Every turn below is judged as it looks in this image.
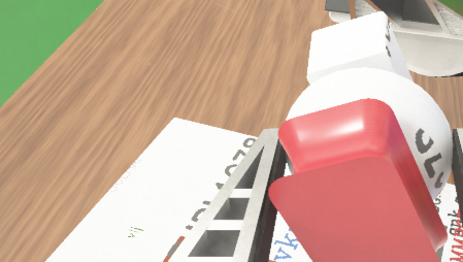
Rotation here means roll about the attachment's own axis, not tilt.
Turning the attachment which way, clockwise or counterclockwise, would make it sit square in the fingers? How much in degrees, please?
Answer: 20° clockwise
